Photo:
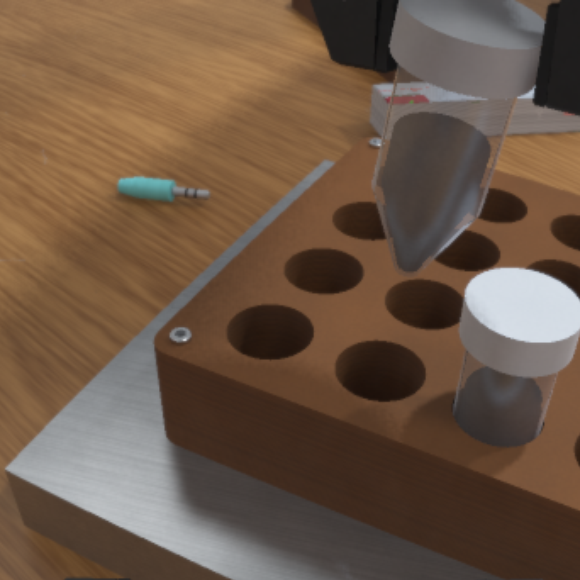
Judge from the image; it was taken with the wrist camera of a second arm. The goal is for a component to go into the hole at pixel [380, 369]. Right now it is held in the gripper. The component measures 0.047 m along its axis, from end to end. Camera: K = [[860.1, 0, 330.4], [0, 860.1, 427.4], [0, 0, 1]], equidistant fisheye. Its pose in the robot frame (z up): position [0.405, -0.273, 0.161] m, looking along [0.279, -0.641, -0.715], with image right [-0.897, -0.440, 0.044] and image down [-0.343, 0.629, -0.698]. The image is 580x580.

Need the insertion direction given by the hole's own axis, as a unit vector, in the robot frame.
[0.00, 0.00, -1.00]
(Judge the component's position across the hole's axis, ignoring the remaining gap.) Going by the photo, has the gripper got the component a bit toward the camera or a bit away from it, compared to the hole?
A bit toward the camera, 8 mm.
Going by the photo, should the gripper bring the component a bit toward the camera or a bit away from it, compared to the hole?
A bit away from the camera, 8 mm.
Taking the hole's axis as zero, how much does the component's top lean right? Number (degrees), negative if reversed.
7
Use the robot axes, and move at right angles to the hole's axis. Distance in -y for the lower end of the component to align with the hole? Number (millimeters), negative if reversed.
7
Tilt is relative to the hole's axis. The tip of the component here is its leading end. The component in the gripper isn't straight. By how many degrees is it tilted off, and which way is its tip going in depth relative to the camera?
5°, tip away from the camera
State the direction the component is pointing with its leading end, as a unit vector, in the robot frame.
[0.13, -0.04, -0.99]
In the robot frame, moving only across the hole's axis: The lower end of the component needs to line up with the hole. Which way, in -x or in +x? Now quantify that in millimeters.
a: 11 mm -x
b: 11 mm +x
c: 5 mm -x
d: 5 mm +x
d
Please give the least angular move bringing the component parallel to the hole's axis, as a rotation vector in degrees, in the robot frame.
[2, 8, 0]
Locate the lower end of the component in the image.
(406, 268)
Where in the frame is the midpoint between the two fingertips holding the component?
(463, 85)
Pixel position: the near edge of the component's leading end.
(405, 276)
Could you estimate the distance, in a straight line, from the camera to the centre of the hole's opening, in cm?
17.1 cm
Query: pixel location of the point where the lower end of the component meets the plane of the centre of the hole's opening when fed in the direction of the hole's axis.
(390, 400)
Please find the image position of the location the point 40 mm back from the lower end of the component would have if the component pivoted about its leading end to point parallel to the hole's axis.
(432, 43)
